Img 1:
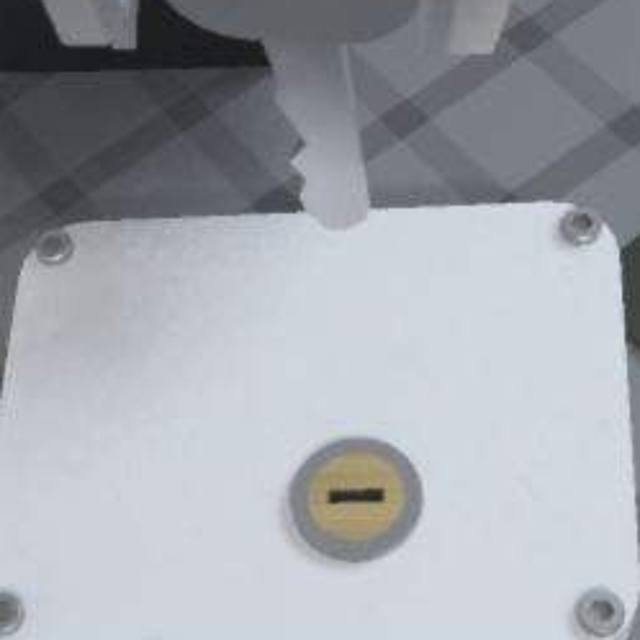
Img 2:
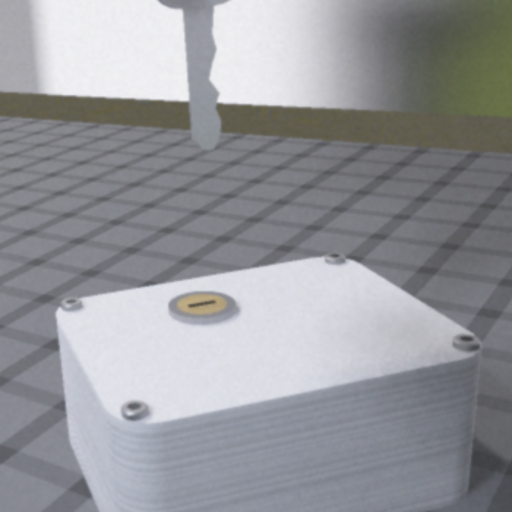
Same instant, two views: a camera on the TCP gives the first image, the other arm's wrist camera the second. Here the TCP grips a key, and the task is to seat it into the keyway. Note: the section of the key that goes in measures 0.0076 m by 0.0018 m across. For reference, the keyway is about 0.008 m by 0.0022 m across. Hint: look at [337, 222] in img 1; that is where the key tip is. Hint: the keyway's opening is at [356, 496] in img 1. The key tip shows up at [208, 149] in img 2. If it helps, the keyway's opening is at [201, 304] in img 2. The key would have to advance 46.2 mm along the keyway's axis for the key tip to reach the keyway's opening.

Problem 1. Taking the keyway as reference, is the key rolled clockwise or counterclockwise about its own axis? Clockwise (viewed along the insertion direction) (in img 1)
clockwise

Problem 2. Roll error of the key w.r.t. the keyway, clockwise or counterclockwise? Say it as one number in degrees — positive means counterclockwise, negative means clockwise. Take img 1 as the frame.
-7.8

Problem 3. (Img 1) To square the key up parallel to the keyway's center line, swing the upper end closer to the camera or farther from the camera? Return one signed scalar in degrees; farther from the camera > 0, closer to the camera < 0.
+7.1

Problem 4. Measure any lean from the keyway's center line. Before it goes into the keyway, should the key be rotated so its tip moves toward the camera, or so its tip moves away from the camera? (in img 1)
It should be rotated so its tip moves toward the camera.

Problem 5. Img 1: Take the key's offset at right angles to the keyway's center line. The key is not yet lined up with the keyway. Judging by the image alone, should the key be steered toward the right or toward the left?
Toward the left

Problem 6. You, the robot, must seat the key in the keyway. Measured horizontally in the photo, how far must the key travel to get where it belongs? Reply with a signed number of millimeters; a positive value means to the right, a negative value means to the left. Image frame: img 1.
-3.0 mm

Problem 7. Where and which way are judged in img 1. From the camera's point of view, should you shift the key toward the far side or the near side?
The near side

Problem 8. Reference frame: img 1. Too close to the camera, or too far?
Too far.

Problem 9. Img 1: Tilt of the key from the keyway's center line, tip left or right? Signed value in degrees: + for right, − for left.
+1.7
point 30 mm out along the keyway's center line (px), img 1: [337, 388]
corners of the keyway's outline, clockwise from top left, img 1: [328, 489], [384, 488], [384, 502], [327, 503]
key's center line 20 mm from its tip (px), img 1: [316, 117]
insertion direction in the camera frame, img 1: [0.13, 0.39, 0.91]
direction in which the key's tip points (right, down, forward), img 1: [0.14, 0.27, 0.95]
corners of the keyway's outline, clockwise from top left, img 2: [186, 305], [214, 300], [216, 303], [189, 308]
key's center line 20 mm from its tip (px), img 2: [202, 65]
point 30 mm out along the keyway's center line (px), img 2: [198, 199]
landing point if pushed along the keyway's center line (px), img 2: [214, 321]
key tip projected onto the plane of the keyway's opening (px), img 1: [365, 422]
